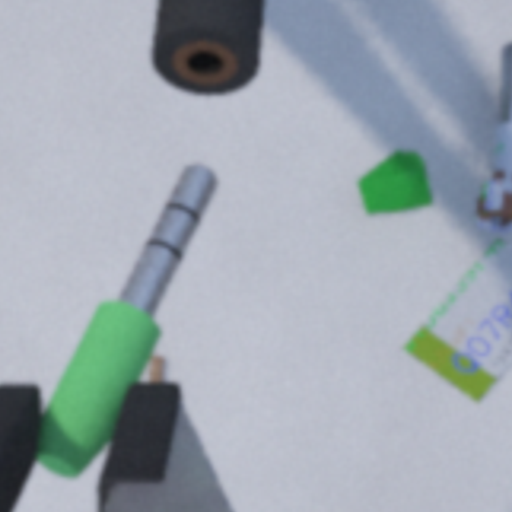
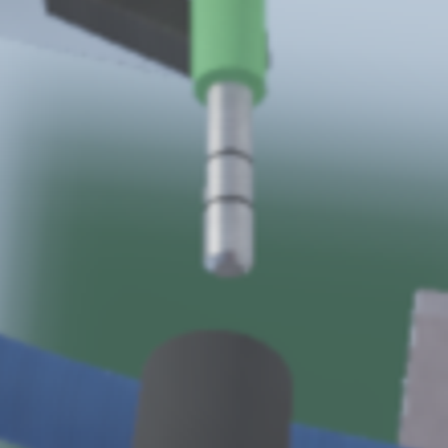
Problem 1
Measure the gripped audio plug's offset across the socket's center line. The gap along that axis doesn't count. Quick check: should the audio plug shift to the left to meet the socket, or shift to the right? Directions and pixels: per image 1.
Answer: It should shift to the left.
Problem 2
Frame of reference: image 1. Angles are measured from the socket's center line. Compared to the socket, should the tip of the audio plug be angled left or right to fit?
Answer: Left.
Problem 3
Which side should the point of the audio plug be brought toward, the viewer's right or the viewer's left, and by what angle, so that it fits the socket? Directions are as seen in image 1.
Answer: The viewer's left, 17.6°
